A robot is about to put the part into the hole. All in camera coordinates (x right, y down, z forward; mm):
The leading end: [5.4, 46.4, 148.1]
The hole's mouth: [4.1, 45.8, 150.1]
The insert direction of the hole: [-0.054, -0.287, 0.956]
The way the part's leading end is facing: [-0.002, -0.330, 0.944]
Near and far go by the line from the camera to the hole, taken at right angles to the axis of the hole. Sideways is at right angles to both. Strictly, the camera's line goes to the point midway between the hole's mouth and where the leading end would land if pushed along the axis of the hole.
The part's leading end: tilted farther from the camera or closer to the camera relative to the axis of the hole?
Closer
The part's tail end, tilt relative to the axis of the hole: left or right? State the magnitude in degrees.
Left, 3 degrees
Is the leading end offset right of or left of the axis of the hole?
Right
